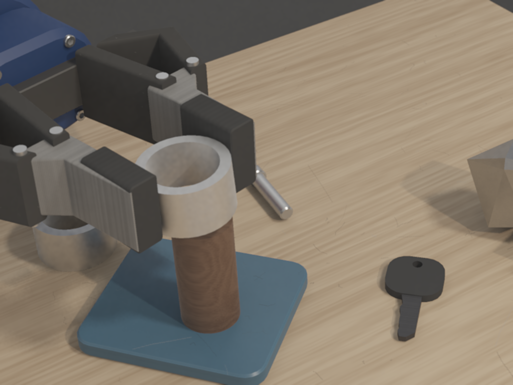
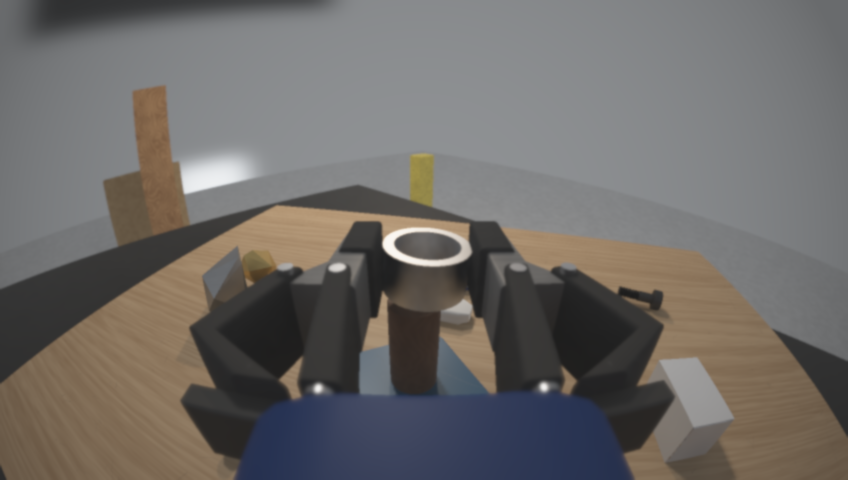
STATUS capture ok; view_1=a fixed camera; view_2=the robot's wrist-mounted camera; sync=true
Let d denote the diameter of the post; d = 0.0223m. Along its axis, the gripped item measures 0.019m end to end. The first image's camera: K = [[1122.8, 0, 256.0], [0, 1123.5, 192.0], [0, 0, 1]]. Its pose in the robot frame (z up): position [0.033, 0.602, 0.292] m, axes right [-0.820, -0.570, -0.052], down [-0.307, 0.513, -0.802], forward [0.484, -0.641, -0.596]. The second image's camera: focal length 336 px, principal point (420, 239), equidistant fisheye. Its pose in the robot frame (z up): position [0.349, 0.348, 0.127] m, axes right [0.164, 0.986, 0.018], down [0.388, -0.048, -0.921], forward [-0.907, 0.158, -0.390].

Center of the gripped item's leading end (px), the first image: (190, 207)
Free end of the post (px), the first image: (201, 219)
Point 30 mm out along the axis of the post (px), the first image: (193, 149)
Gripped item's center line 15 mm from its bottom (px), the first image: (184, 173)
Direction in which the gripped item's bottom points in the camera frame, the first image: [0.10, 0.78, 0.61]
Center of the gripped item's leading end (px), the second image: (424, 287)
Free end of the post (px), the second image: (414, 301)
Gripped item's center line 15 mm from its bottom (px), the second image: (426, 253)
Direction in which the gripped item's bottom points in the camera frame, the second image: [-0.07, 0.91, 0.40]
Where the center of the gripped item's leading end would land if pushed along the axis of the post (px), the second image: (423, 302)
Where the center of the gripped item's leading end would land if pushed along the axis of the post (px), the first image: (191, 223)
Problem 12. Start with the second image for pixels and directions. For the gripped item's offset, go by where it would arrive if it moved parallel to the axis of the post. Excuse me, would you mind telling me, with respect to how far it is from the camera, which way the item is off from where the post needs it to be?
Too near the camera
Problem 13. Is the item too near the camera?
Yes
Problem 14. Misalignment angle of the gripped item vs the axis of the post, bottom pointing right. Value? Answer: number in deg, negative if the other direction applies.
-3
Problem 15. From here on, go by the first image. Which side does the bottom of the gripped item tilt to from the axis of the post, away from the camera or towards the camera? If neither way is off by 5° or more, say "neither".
neither
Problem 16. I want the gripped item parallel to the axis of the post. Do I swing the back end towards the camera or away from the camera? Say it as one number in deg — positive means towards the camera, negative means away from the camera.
-1
